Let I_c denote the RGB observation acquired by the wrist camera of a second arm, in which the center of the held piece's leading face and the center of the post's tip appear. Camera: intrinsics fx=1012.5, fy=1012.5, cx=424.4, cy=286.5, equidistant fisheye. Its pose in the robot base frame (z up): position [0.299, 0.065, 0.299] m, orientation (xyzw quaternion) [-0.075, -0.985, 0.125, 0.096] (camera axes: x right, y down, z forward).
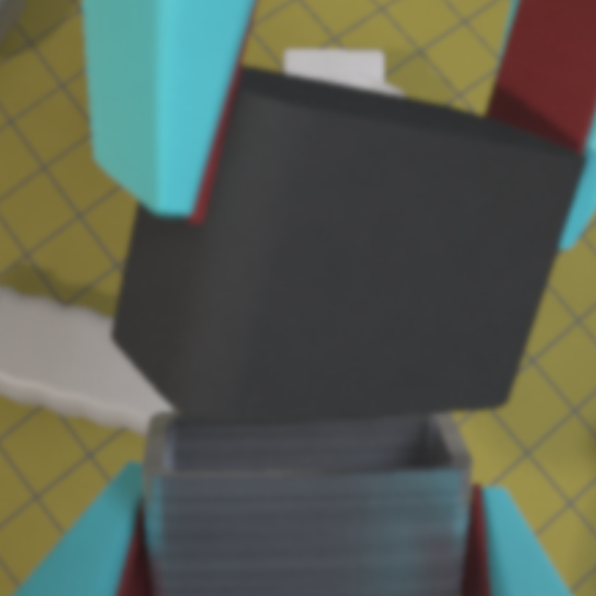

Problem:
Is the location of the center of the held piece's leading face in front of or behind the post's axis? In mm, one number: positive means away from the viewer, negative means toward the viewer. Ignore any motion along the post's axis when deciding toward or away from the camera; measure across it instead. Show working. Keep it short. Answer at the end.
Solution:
Leading end at (318, 370), post at (305, 440)
Gap along the axis ≈ 8.0 mm
Pushed straight on, it lands at (317, 455)
Its miss has a component of 14.6 px toward the viewer
Scale that way ≈ 5.5 px/mm
Offset = 14.6 / 5.5 = 2.7 mm
Final answer: -2.7
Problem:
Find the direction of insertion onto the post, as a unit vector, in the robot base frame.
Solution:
[0.11, 0.81, -0.57]
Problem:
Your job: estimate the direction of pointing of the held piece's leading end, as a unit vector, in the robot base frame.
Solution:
[0.33, 0.78, -0.54]
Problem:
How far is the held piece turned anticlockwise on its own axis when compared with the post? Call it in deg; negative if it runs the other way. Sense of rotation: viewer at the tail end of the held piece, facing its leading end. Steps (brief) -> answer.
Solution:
Across its leading end, its midline runs from (134, 372) to (464, 366)
Matched to the post, that would run from (119, 328) to (506, 406)
So it's rolled about 28° anticlockwise
Final answer: +28
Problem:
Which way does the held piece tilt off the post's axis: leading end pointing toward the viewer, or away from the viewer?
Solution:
Toward
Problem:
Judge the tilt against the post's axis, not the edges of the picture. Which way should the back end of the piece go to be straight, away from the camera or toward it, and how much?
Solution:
Toward the camera, 2 degrees.
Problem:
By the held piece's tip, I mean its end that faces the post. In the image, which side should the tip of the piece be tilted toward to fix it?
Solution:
Right
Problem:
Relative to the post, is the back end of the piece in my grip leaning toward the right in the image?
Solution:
Yes
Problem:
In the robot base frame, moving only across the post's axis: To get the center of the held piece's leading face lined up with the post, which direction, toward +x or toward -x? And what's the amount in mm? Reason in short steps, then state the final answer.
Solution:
Move to the right ≈ -1.0 mm, along [-0.98, 0.17, 0.06]
Move away from the viewer ≈ 2.6 mm, along [-0.15, -0.55, -0.82]
x: -1.0 × -0.98 + 2.6 × -0.15 = 0.6 mm
Final answer: +x, 0.6 mm
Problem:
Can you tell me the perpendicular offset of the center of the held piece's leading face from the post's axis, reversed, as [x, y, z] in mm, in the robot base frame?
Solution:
[0.6, -1.6, -2.2]
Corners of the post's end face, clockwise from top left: (150, 410), (449, 406), (477, 469), (140, 476)
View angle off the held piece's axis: 69 degrees
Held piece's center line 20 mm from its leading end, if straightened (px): (326, 129)
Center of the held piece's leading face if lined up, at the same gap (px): (307, 356)
